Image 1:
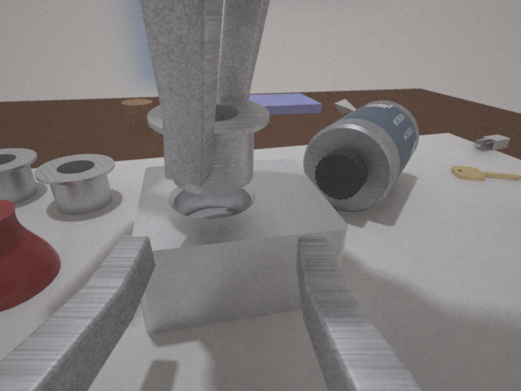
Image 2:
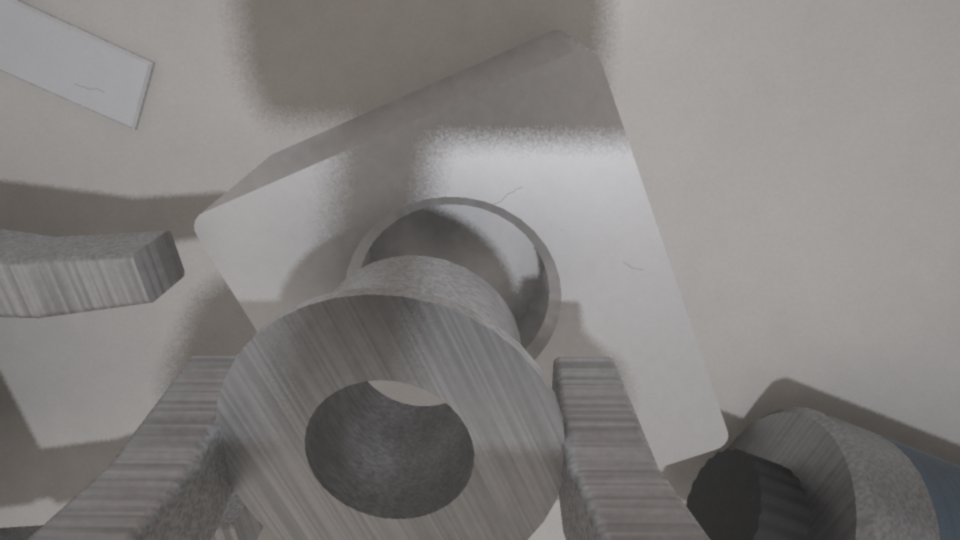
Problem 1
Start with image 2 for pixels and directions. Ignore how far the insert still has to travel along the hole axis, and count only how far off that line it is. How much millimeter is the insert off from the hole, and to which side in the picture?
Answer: 4.6 mm to the left

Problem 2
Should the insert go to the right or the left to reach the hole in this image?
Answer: The right

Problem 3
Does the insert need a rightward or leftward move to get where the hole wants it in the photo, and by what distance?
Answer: Rightward, 4.6 mm

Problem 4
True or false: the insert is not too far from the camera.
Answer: False

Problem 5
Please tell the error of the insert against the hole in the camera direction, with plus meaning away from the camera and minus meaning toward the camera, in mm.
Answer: +3.2 mm

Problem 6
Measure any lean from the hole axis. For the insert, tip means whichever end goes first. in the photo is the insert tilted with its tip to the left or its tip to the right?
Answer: right

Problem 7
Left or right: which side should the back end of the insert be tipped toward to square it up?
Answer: Right

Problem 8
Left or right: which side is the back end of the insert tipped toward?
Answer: Left
